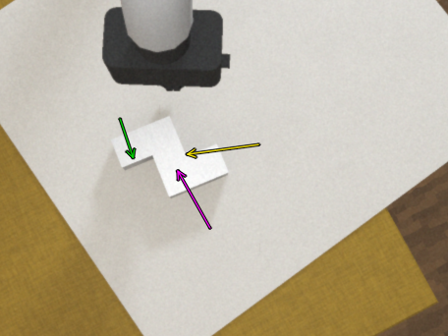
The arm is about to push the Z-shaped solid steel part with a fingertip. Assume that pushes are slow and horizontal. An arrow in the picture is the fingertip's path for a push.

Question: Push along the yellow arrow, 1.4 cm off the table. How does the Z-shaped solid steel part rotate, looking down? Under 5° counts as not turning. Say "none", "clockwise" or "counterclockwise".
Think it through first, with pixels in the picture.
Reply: The push goes from (258, 144) to (187, 154).
In the picture, it goes mostly left.
The center of mass is at (170, 157).
The push's line passes through the center of mass.
Pushing left, through the center of mass, slides it with almost no turn.
Answer: none
